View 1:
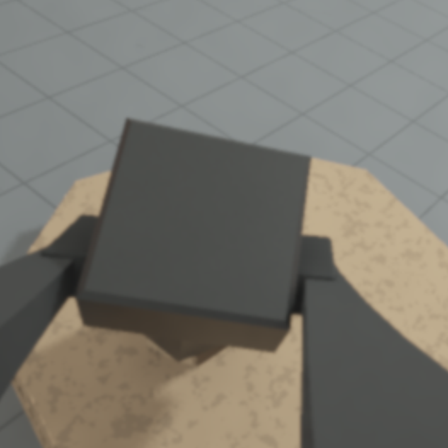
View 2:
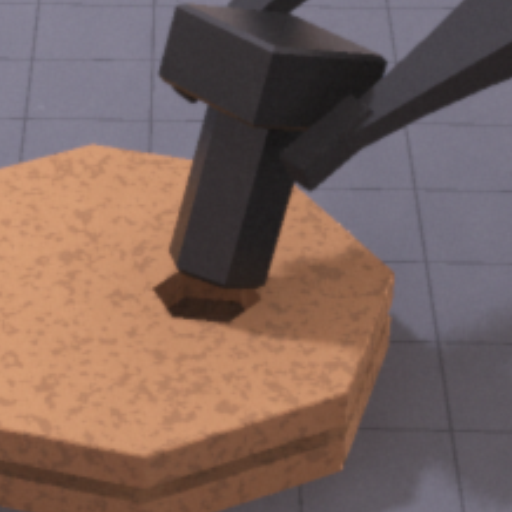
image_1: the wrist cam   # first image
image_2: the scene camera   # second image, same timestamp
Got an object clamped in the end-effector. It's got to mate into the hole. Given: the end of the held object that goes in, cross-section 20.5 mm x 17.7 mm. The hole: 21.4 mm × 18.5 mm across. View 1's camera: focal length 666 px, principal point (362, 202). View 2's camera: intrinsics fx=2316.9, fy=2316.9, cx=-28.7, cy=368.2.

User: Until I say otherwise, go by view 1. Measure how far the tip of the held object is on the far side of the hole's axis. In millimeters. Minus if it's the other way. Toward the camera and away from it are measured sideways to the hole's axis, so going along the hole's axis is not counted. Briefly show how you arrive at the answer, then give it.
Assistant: View 1: bottom at (187, 314), hole at (191, 324)
View 2: bottom at (215, 273), hole at (207, 293)
Let g be the gap along the axis, d the offset away from view 1's camera, and s the offset to the right in view 1
s ≈ -1.0 mm
In view 1 it looks 2.0 mm out along the axis: 0.59 g + 0.8 d = 2.0
In view 2 it looks 4.0 mm out along the axis: 0.83 g - 0.4 d + 0.39 s = 4.0
Solving: g = 4.8 mm, d = -1.0 mm
Answer: -1.0

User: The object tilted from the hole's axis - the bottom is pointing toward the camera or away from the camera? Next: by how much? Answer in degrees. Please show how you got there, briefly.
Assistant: Bottom at (187, 314)
30 mm back along its center line: (197, 263)
If it were straight, that would be at (191, 210)
The difference has a component of 44.9 px toward the camera
At about 4.2 px/mm, that's 44.9 / 4.2 = 10.7 mm
Its back end leans asin(10.7 / 30) = 21° that way, so its bottom points away from the camera
Answer: Away, 21 deg

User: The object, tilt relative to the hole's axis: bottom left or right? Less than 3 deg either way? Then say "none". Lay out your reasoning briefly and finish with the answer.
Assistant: Bottom at (187, 314)
30 mm back along its center line: (197, 263)
If it were straight, that would be at (191, 210)
The difference has a component of 7.6 px right
At about 5.98 px/mm, that's 7.6 / 5.98 = 1.3 mm
Its back end leans asin(1.3 / 30) = 2° that way, so its bottom points left
Answer: none

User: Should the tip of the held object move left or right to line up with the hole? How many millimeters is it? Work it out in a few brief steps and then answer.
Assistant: Bottom at (187, 314), hole at (191, 324)
Gap along the axis ≈ 4.8 mm
Pushed straight in, it lands at (187, 328)
Its miss has a component of 4.7 px left
Scale that way ≈ 4.87 px/mm
Offset = 4.7 / 4.87 = 1.0 mm
Answer: Right, 1.0 mm

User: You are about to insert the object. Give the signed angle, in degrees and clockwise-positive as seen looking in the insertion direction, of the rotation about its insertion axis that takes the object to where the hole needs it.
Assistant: -16°
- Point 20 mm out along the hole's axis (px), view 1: (194, 261)
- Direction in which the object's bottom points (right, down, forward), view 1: [-0.28, 0.43, 0.86]
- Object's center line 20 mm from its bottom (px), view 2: (242, 175)
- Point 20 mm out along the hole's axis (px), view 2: (210, 205)
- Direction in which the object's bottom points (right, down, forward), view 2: [-0.22, 0.91, 0.34]
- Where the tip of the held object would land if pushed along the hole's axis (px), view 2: (214, 293)
